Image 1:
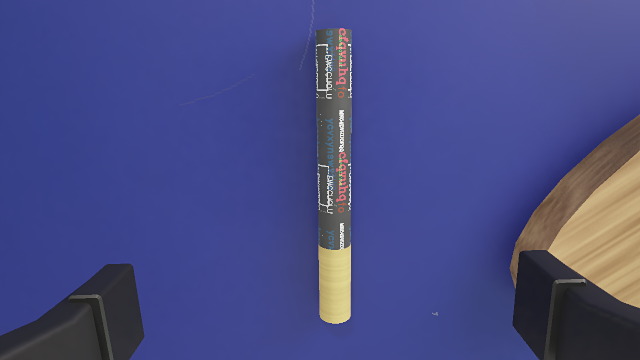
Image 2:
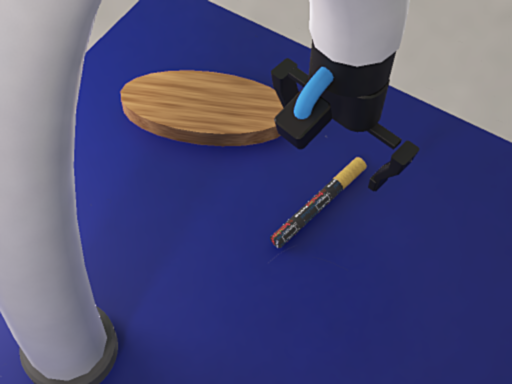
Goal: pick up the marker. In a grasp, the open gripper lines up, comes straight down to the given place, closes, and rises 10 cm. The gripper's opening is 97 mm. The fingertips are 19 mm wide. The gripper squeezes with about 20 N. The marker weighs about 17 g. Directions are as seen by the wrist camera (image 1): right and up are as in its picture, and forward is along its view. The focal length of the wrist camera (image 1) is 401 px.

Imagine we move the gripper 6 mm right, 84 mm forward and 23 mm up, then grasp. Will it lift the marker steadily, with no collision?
No.

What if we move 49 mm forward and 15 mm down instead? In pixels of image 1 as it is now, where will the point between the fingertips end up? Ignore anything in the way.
(324, 296)

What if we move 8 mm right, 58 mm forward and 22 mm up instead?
(343, 199)
